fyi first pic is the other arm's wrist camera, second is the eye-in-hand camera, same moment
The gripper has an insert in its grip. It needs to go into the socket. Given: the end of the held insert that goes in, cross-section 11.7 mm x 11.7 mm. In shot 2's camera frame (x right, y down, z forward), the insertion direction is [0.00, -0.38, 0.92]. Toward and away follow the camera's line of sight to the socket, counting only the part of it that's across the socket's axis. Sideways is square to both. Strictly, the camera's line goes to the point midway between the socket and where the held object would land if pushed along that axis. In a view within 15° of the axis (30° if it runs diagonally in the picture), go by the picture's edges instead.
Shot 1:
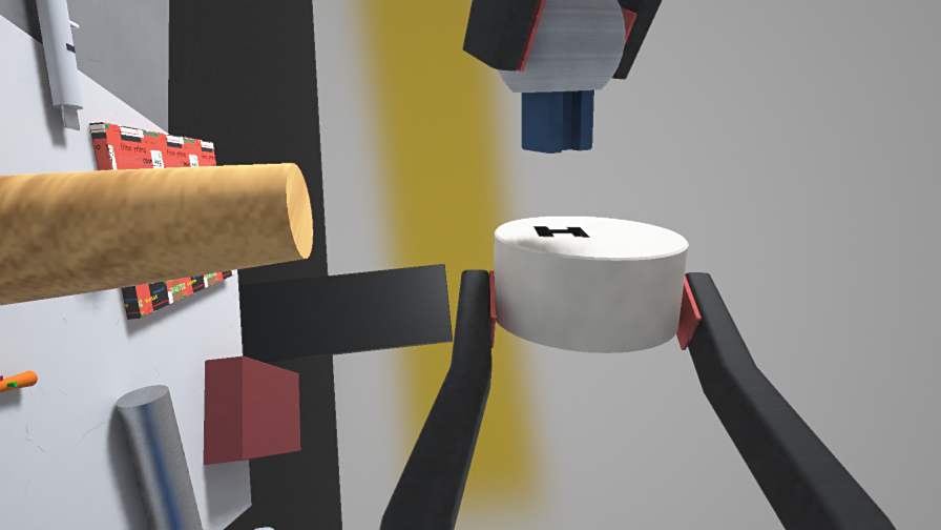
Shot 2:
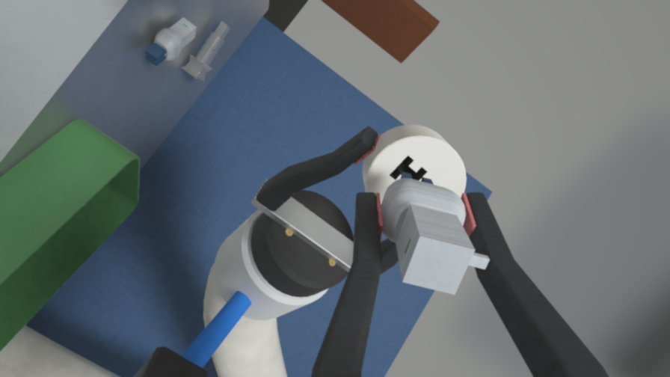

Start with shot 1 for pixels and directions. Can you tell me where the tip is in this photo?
(556, 149)

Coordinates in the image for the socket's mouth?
(560, 231)

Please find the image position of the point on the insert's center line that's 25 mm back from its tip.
(557, 33)

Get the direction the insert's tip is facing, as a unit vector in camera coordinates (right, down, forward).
[0.03, 0.95, 0.30]

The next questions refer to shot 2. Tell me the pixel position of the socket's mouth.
(408, 173)

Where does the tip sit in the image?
(411, 188)

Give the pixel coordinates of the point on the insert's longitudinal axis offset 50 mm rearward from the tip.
(434, 256)

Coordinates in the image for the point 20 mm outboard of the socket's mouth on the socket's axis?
(417, 191)

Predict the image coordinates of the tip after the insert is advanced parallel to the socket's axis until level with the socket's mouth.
(403, 171)

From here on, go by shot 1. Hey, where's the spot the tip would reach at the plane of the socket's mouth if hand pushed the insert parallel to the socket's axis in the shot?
(551, 231)

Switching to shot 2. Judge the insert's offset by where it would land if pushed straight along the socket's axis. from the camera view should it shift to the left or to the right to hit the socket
to the right

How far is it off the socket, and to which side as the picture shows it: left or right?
1.4 mm to the left

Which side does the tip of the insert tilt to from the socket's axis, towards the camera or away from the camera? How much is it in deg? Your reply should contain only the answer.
away, 2°

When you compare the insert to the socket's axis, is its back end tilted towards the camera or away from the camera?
towards

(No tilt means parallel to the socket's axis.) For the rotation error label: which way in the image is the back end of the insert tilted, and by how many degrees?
Left, 3°

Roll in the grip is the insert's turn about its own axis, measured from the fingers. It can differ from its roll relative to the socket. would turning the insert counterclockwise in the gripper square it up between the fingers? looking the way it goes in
yes

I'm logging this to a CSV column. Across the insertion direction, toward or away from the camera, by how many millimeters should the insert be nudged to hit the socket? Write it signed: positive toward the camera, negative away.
-1.9

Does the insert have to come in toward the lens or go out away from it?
out

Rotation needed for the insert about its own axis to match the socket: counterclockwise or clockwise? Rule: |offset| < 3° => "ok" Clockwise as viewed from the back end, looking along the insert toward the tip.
clockwise

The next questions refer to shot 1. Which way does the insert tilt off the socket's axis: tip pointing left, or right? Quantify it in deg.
right, 2°

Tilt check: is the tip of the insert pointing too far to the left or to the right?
right
